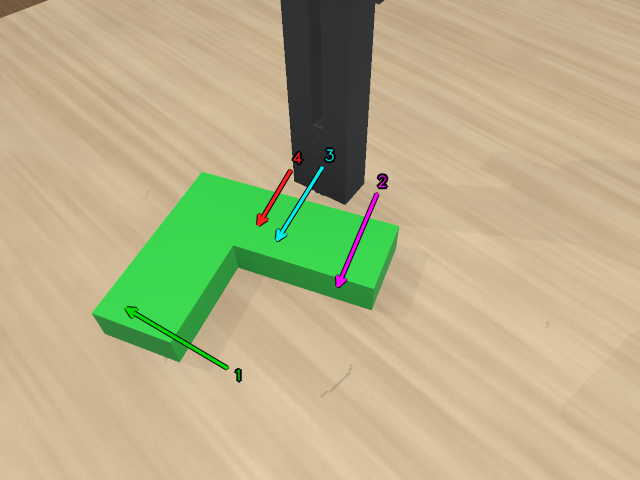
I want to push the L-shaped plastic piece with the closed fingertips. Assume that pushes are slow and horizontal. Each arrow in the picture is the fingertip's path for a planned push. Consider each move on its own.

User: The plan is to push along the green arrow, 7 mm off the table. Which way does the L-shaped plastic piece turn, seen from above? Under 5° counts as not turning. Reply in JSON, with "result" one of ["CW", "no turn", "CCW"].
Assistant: {"result": "CW"}

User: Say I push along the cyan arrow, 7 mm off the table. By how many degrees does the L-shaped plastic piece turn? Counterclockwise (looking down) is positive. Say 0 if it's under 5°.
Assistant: -13
